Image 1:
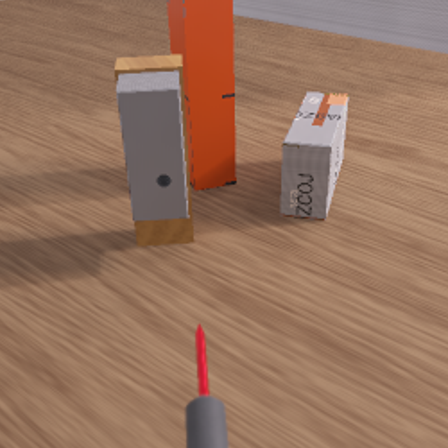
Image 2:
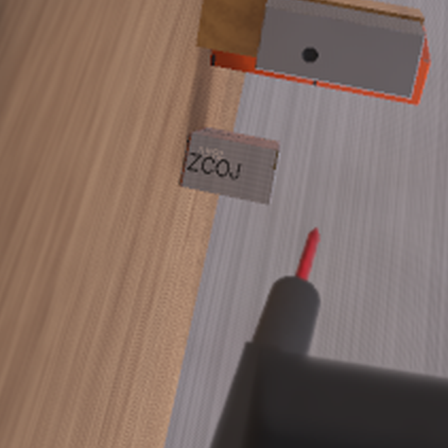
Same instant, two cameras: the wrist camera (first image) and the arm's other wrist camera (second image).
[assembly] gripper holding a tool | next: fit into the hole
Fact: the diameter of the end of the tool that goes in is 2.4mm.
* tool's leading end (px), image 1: (199, 324)
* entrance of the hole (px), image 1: (163, 180)
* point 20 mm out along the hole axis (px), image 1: (163, 207)
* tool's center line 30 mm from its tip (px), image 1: (206, 427)
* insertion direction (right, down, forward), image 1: [-0.07, -0.60, 0.79]
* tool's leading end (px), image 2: (316, 228)
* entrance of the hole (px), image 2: (310, 55)
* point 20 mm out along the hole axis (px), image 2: (308, 74)
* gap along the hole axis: 88.8 mm
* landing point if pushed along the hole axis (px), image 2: (321, 86)
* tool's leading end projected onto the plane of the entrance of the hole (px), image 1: (188, 165)

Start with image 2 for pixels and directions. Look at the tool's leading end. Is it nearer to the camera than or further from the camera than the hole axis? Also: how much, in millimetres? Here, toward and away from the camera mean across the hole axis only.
further, 9.9 mm

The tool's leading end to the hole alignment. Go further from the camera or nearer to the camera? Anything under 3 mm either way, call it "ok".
nearer

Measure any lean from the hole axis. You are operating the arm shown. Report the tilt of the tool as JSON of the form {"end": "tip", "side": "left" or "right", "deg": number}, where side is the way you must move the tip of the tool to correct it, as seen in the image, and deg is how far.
{"end": "tip", "side": "left", "deg": 7}

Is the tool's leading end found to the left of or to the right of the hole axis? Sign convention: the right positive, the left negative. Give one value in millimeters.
4.2
